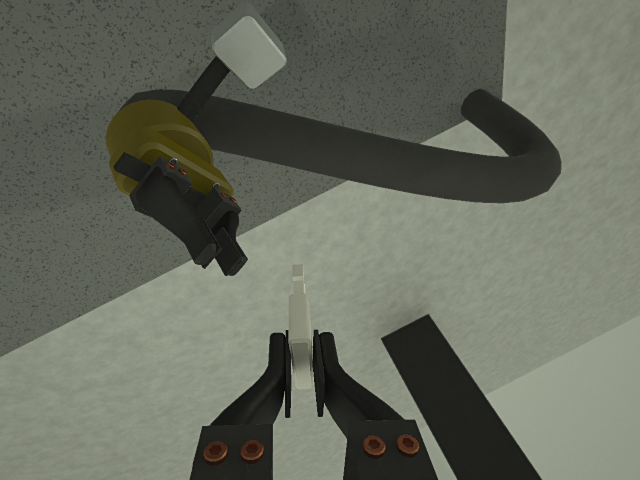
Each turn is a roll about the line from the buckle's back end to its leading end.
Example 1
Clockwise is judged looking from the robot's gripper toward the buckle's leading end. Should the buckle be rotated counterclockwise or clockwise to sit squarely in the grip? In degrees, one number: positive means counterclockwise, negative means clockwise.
-6
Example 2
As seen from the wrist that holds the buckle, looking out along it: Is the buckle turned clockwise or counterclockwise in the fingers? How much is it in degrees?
6° counterclockwise
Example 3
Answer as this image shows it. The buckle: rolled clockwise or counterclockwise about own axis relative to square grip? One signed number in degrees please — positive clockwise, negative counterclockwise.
-6
